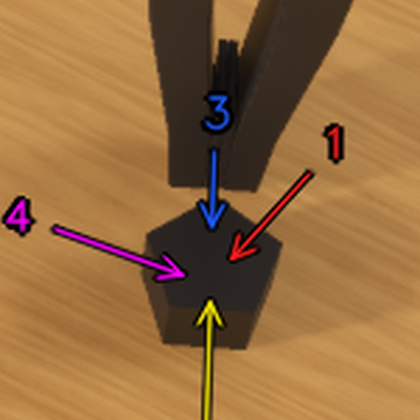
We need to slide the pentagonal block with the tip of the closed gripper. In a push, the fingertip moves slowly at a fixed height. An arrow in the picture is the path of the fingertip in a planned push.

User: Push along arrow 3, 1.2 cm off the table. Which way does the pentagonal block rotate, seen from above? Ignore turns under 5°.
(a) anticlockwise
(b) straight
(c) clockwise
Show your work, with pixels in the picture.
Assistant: The push goes from (214, 151) to (211, 226).
In the picture, it goes mostly down.
The center of mass is at (210, 277).
The push's line passes through the center of mass.
Pushing down, through the center of mass, slides it with almost no turn.
Answer: b
